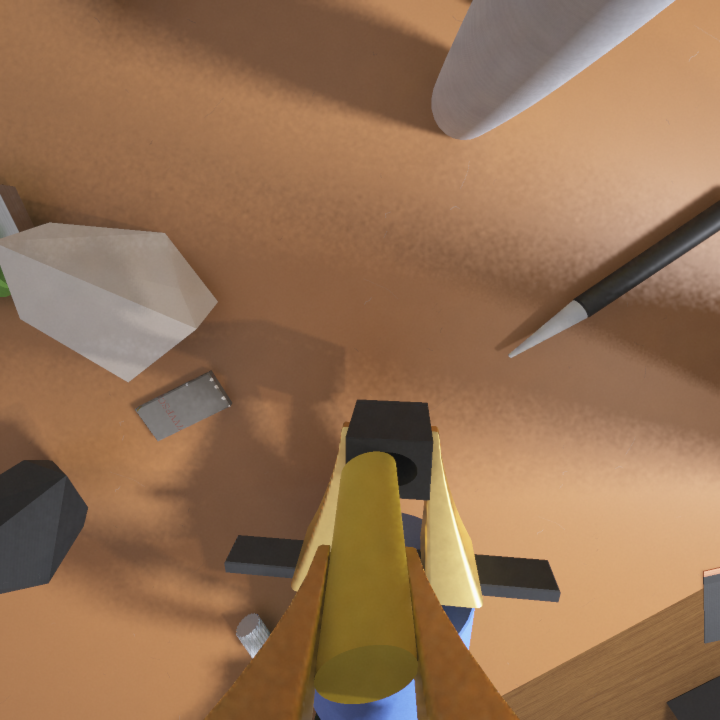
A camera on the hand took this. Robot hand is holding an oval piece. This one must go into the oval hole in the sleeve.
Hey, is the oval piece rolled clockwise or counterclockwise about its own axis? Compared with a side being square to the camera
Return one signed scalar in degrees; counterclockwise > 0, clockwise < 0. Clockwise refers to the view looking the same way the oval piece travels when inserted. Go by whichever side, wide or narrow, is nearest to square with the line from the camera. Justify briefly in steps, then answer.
Across its tip, its midline runs from (342, 480) to (394, 460)
Square to the camera, that would run from (339, 469) to (396, 471)
So it's rolled about 25° counterclockwise
So: 25

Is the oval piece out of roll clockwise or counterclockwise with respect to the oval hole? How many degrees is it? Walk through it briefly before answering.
Across its tip, its midline runs from (342, 480) to (394, 460)
Matched to the oval hole, that would run from (339, 469) to (396, 471)
So it's rolled about 25° counterclockwise
So: counterclockwise, 25°

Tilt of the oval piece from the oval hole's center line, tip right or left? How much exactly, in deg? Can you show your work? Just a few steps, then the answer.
Tip at (368, 470)
50 mm back along its center line: (366, 602)
If it were straight, that would be at (347, 601)
The difference has a component of 19.2 px right
At about 4.89 px/mm, that's 19.2 / 4.89 = 3.9 mm
Its tail end leans asin(3.9 / 50) = 4° that way, so its tip points left
So: left, 4°

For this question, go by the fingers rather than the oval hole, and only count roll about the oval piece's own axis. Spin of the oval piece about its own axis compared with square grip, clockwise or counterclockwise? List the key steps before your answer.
Across its tip, its midline runs from (342, 480) to (394, 460)
Square in the fingers, that would run from (339, 469) to (396, 471)
So it's rolled about 25° counterclockwise
So: counterclockwise

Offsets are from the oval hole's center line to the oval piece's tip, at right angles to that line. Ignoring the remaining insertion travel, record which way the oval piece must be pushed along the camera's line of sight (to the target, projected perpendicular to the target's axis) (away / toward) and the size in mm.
Toward, 0.8 mm

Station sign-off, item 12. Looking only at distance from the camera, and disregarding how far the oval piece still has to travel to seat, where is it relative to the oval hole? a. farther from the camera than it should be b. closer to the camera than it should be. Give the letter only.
a
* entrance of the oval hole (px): (388, 469)
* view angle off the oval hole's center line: 31°

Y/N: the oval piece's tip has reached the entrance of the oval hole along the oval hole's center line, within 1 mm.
yes
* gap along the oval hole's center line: 0.8 mm
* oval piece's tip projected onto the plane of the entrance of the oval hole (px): (368, 469)
